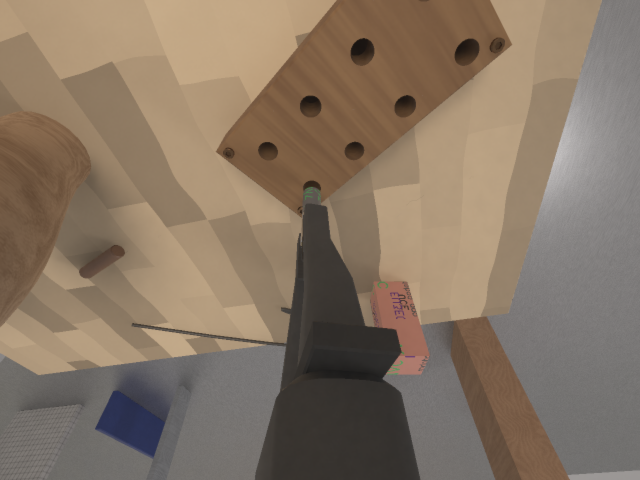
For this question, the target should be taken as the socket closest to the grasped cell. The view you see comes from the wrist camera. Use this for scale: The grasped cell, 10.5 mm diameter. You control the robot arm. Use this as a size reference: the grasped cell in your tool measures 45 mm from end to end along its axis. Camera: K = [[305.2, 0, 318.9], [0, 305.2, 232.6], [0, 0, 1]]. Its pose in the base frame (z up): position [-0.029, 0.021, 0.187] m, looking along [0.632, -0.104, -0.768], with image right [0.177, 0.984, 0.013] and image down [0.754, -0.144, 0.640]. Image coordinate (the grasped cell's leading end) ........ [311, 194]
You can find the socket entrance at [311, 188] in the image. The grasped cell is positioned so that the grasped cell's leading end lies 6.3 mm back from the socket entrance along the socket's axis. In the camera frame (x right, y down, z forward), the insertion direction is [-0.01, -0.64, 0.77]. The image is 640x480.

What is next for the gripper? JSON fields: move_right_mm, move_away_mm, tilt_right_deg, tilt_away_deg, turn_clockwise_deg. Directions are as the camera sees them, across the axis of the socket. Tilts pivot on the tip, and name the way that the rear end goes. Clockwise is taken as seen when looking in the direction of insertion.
{"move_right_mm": -0.1, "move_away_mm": -0.2, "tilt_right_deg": 0, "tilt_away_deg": -1, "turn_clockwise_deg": 0}
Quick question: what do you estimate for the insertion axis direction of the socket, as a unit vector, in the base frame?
[0.00, 0.00, -1.00]
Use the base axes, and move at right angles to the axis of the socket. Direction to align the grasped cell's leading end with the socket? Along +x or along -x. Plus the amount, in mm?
-x, 0.2 mm
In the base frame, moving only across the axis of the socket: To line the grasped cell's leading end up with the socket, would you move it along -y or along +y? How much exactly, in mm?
0.0 mm
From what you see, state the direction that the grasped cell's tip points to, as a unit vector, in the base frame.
[-0.01, 0.00, -1.00]
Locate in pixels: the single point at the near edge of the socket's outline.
[311, 180]
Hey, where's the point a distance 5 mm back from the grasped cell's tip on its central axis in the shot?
[311, 199]
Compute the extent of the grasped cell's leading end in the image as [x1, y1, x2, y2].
[303, 187, 320, 201]
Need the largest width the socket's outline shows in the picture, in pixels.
18 px
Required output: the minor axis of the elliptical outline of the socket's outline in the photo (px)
16 px
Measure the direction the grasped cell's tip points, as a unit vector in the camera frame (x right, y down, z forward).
[-0.01, -0.65, 0.76]
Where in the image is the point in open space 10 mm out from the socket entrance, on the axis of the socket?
[311, 197]
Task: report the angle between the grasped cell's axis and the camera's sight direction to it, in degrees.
33°
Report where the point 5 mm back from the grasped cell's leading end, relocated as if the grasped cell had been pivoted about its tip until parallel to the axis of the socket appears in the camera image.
[311, 198]
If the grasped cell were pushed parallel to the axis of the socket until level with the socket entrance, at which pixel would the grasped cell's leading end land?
[311, 188]
